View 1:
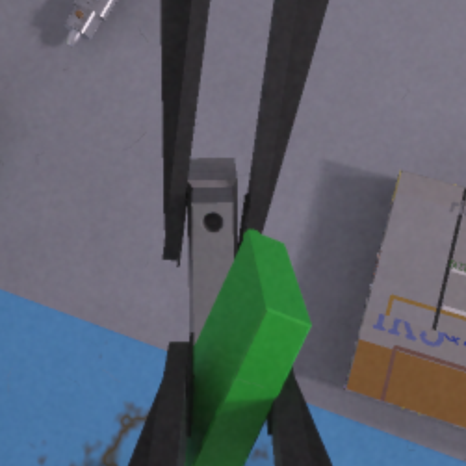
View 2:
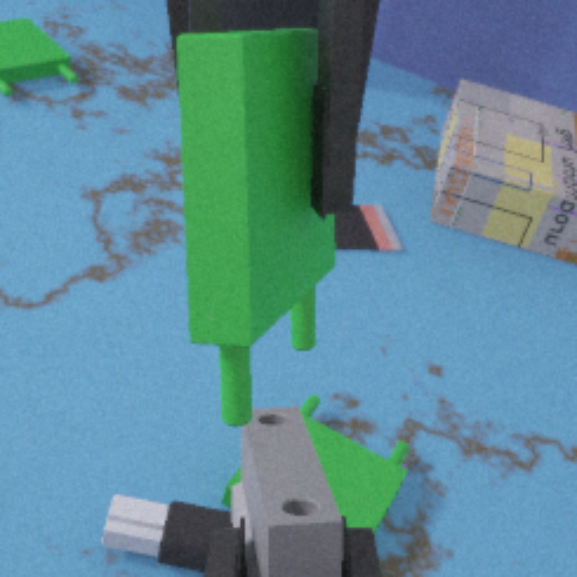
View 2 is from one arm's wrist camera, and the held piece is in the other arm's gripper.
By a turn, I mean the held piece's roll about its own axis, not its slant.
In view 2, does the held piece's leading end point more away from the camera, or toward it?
Away
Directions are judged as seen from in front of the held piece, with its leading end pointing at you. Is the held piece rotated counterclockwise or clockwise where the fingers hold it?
Counterclockwise
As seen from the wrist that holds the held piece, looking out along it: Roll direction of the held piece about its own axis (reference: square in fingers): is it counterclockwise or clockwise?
Clockwise
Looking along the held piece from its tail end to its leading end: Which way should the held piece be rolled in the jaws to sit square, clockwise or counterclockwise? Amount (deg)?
Counterclockwise, 25 degrees
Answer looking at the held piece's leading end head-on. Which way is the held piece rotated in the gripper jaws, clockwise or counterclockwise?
Counterclockwise
